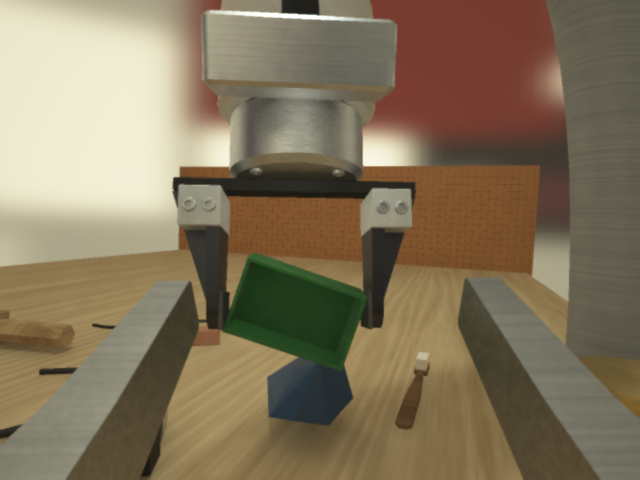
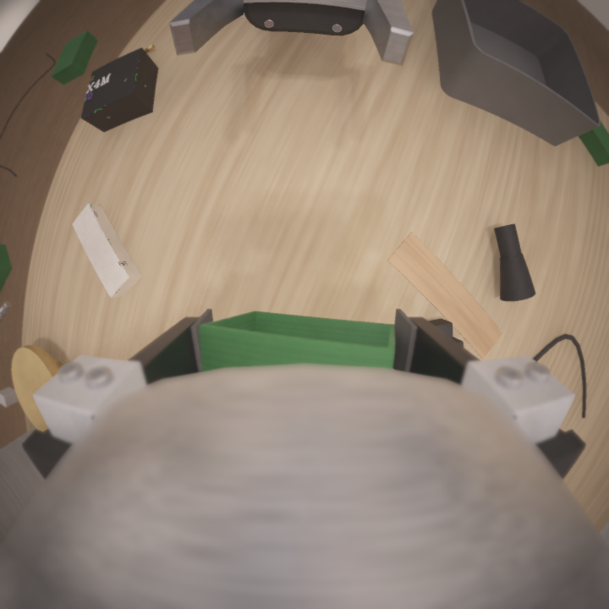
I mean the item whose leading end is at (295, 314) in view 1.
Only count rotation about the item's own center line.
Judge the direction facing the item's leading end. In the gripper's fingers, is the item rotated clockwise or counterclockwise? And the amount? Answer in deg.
Clockwise, 18.6°
